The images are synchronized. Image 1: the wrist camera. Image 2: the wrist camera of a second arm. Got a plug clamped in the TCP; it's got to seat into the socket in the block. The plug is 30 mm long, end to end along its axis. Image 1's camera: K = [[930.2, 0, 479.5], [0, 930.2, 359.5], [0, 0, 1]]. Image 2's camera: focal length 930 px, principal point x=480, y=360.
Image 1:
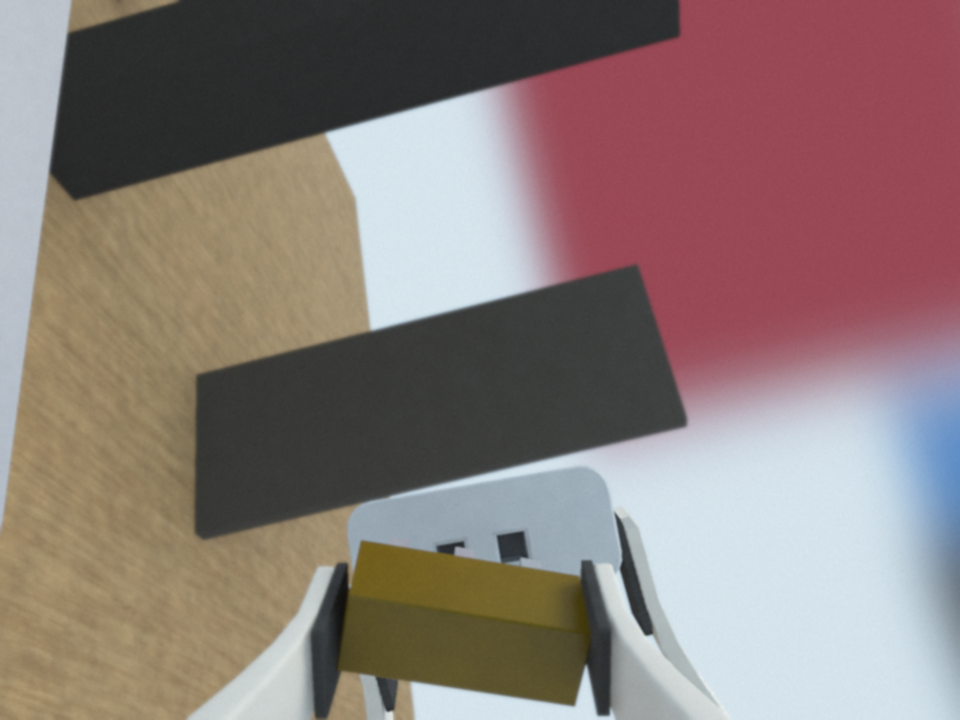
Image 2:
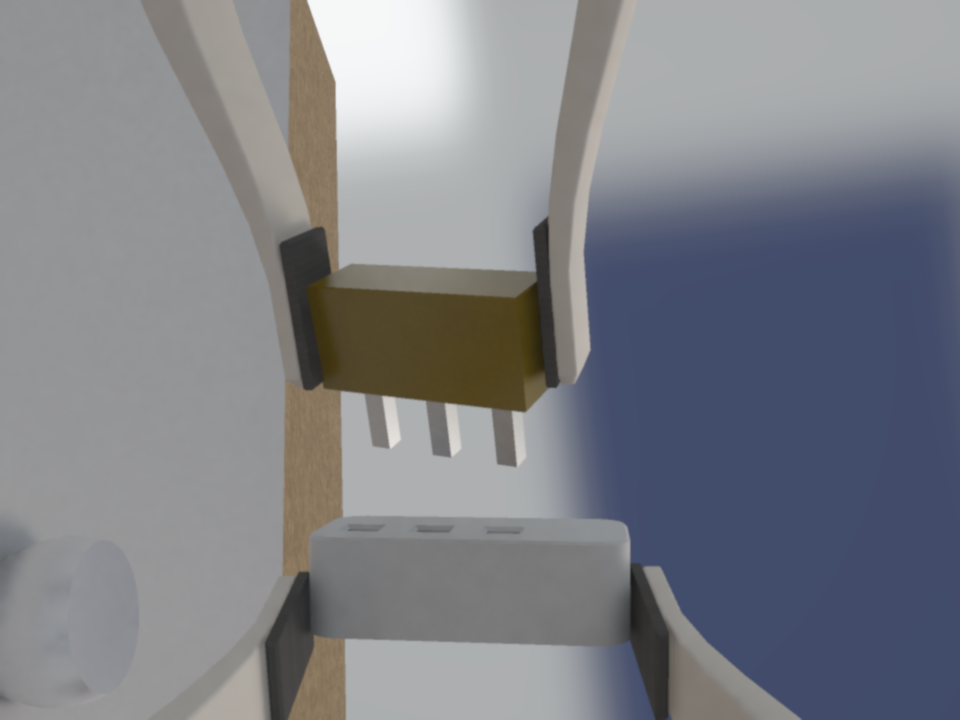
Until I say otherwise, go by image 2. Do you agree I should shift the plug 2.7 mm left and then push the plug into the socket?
Not yet. Swing the plug's rear end 6° right and 22° away from the camera, pivoting on its leading end. Twist it 20° counterclockwise, as seen from its rear end. Then make that move, and slide it straight in.
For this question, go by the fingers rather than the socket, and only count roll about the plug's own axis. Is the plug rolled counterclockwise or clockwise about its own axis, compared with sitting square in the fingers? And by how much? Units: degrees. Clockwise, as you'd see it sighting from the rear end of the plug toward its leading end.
12° clockwise
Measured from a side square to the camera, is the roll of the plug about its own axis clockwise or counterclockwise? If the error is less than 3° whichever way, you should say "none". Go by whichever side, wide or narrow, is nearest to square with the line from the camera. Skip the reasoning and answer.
clockwise
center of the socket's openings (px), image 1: x=452, y=557
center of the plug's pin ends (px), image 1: x=463, y=557
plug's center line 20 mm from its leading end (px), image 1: x=464, y=615
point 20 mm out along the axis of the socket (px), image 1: x=448, y=567
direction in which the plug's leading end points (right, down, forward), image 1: [-0.02, -0.27, 0.96]
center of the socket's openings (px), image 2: x=431, y=528
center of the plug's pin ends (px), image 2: x=447, y=451
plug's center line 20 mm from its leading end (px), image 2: x=433, y=341
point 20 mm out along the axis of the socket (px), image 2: x=431, y=409
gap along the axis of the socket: 12.9 mm
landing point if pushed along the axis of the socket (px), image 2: x=447, y=528
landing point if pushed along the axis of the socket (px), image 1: x=464, y=552
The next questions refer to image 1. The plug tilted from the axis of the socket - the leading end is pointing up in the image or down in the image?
up
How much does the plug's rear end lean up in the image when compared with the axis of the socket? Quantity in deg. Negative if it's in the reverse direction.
-23
